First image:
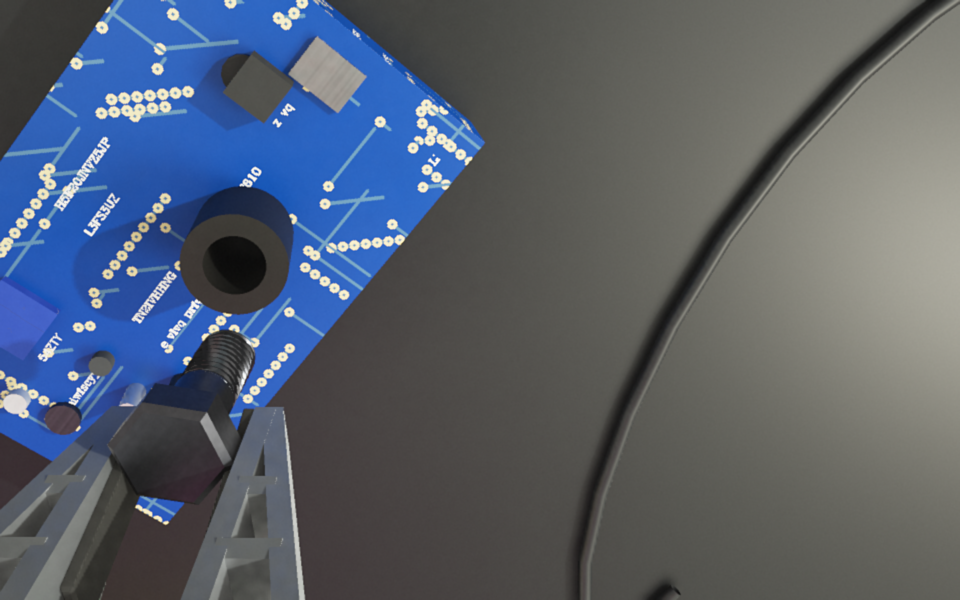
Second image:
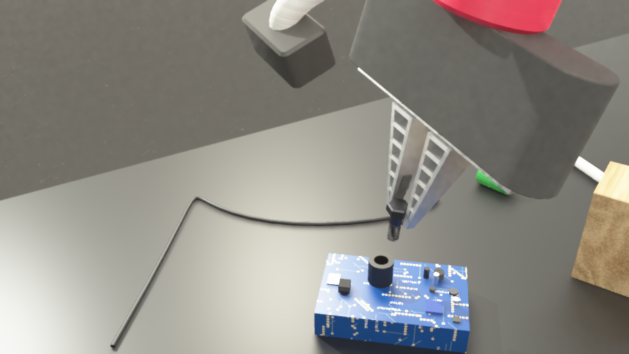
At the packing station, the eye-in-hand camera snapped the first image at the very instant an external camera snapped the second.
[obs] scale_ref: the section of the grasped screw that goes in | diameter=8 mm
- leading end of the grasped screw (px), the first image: [228, 353]
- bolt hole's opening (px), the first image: [234, 265]
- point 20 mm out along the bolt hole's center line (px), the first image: [219, 315]
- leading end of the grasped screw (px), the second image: [392, 237]
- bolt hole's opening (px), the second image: [381, 260]
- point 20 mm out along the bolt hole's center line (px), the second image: [382, 235]
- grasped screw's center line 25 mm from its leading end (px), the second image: [398, 207]
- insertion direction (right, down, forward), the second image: [0.01, 0.85, 0.53]
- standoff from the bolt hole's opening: 15 mm
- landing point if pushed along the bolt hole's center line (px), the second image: [391, 256]
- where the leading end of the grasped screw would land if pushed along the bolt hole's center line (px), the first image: [239, 313]
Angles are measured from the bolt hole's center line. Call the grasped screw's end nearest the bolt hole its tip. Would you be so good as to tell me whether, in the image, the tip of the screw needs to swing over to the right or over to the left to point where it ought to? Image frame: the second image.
It needs to swing 5° over to the right.
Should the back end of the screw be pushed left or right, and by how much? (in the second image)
Left, 5°
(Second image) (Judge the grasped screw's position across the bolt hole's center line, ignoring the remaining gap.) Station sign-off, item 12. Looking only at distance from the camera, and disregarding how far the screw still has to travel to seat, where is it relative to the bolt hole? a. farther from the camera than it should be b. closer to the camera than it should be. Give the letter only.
a
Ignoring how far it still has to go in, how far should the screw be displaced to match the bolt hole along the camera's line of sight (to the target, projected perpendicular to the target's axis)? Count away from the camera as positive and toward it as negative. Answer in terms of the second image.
-5 mm
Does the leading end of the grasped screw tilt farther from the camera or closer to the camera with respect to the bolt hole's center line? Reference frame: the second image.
farther
